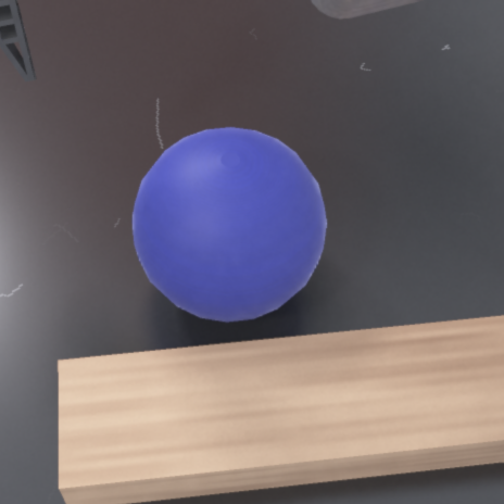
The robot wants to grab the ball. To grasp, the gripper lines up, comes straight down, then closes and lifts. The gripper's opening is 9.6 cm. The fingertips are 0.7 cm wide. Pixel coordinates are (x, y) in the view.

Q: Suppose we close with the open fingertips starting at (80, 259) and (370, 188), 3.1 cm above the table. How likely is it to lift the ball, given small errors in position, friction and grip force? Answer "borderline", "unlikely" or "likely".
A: likely
